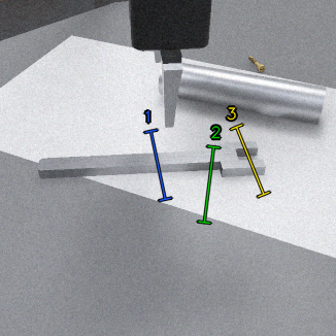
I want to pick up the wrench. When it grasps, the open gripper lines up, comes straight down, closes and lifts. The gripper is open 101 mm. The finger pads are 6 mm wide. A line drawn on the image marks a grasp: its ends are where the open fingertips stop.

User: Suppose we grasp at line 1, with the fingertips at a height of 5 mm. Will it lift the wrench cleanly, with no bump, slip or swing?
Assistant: Yes
